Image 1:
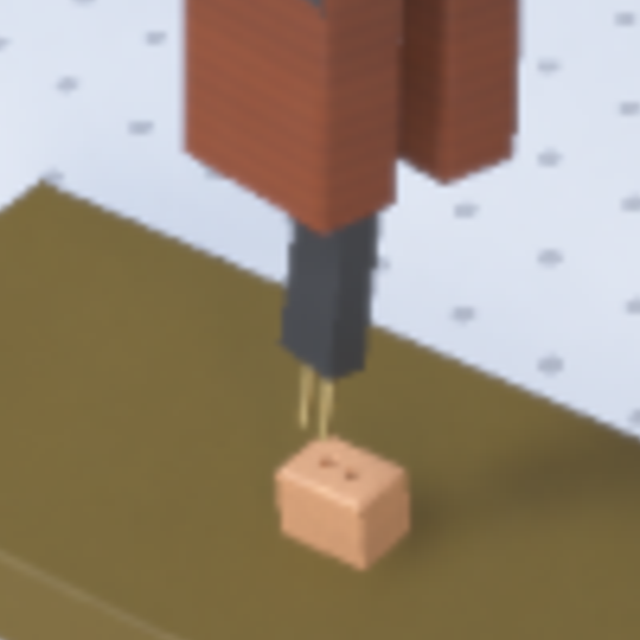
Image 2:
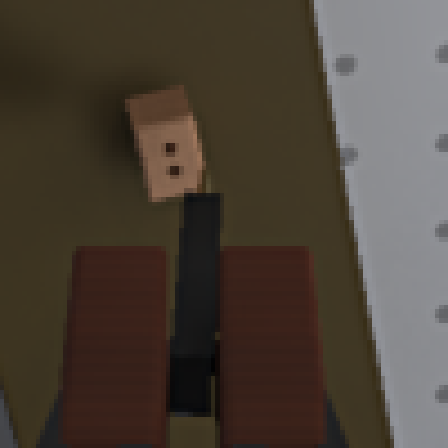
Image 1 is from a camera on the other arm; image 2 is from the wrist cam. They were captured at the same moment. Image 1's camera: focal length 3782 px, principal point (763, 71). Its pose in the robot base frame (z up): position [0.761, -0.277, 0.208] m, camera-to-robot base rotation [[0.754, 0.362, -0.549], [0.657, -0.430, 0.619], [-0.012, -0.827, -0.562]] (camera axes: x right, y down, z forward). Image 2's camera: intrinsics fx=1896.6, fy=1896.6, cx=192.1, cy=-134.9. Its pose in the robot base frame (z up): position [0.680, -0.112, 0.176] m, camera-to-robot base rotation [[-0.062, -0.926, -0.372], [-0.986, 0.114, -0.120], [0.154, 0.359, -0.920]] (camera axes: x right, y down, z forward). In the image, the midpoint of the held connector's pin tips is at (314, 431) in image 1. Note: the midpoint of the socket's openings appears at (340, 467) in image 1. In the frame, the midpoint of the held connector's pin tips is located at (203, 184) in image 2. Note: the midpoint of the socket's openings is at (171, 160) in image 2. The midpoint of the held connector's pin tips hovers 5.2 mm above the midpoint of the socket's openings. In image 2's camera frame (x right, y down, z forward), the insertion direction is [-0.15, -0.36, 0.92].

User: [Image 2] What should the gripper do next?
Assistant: Tilt the held connector's rear end 10° right and 4° to the far side, pivoting on its leading end. Twist it 13° counterclockwise, as seen from its rear end. Move the held connector 2.3 mm left. Then push it straight in.
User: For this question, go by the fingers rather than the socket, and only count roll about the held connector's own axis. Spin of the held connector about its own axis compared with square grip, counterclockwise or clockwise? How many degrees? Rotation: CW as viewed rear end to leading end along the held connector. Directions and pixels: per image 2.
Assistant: Unclear from this view: somewhere between 10° clockwise and 23° counterclockwise. I'd look again from closer, or from another side.
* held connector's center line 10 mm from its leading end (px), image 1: (325, 321)
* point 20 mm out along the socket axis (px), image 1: (320, 263)
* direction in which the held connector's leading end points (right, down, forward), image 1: [-0.14, 0.88, 0.46]
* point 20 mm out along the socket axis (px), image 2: (204, 275)
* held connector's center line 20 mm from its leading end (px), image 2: (196, 301)
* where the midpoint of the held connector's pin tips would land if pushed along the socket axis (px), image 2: (195, 157)
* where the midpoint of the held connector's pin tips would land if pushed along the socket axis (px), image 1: (319, 482)
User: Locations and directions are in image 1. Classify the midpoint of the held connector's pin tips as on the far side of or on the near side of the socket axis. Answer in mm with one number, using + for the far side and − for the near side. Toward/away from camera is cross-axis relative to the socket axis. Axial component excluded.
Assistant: -1.5
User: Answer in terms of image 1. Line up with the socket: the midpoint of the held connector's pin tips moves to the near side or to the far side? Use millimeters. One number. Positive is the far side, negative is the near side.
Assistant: 1.5
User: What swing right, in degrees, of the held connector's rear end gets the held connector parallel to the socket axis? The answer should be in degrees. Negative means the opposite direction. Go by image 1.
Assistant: -10
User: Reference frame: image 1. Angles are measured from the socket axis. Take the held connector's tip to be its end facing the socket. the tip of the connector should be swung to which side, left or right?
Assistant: right
